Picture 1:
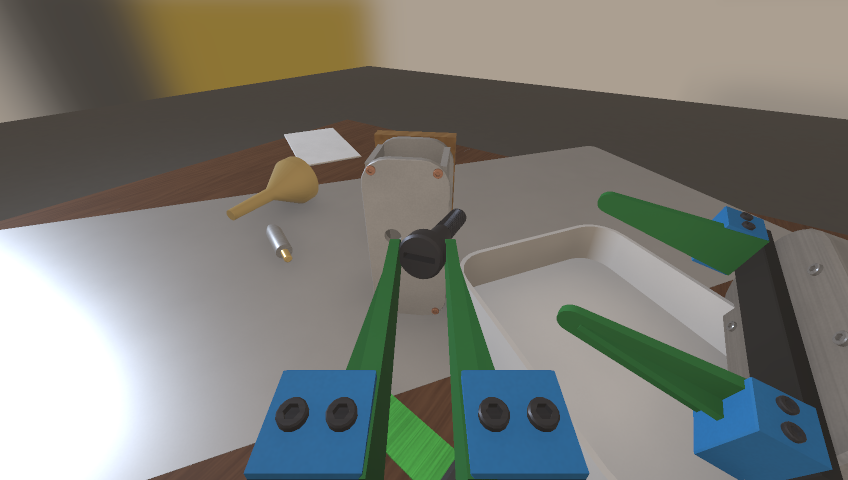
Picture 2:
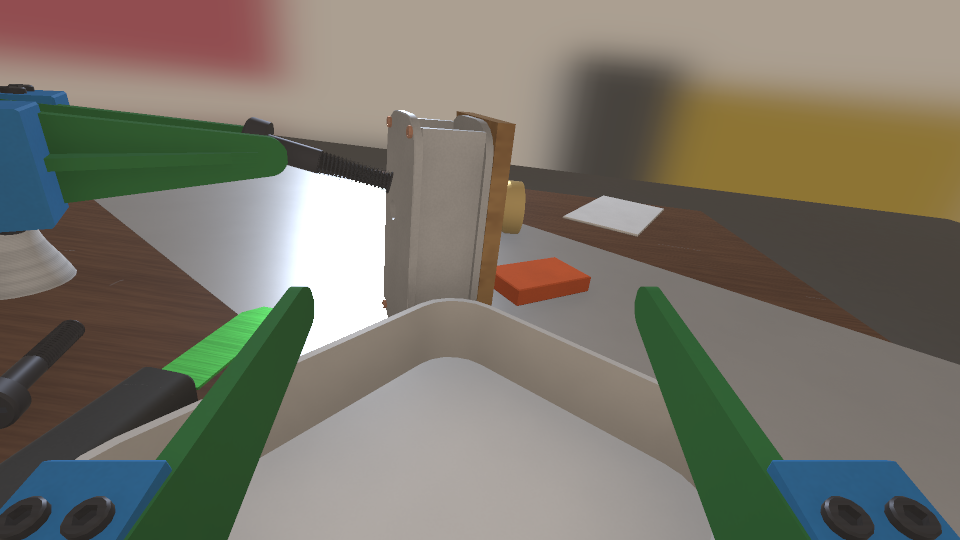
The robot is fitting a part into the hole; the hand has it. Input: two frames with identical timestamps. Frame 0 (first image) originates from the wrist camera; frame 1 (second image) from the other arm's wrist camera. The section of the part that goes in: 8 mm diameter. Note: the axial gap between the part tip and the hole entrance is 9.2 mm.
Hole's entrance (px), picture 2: [392, 209]
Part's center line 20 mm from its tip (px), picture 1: [444, 231]
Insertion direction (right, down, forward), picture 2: [0.91, -0.07, 0.42]
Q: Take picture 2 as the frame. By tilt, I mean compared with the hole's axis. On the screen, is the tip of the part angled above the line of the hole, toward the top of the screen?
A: No
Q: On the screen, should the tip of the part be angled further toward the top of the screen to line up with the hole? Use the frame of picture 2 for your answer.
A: Yes
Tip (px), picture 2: [390, 182]
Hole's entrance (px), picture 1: [392, 236]
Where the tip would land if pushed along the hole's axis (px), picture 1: [458, 206]
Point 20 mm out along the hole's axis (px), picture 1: [383, 261]
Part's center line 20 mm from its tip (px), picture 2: [330, 165]
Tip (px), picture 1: [457, 217]
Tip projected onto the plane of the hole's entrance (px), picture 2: [416, 183]
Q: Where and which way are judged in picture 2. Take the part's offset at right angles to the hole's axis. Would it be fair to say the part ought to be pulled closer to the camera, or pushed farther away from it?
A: pushed
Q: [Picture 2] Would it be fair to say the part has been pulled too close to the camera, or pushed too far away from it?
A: pulled
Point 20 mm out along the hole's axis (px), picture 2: [344, 210]
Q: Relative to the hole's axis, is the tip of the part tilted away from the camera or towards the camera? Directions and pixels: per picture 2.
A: Towards
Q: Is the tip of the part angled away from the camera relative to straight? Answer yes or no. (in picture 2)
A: no
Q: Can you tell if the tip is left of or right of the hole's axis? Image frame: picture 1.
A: Right
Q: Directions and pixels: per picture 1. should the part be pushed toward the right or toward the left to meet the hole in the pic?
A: toward the left
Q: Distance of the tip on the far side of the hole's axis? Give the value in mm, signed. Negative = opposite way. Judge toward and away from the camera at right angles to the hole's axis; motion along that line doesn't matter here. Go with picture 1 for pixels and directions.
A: -24.9
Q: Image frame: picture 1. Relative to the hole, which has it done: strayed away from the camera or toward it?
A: toward
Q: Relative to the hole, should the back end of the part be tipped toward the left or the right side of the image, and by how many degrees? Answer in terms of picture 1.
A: Toward the right side, 15.9 degrees
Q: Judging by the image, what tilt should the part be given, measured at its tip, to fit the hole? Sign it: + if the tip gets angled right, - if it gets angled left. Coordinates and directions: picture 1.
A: -15.9°
